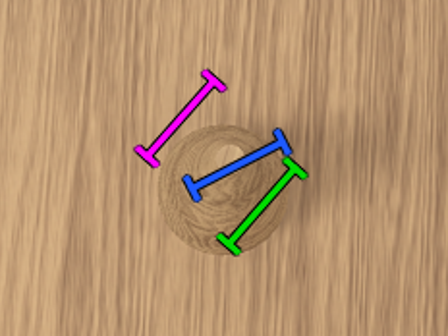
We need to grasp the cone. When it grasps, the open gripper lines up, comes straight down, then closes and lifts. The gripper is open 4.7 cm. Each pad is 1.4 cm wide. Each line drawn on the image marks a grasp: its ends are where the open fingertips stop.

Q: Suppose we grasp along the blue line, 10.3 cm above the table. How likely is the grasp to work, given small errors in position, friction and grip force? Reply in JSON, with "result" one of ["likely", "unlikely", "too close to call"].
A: {"result": "likely"}
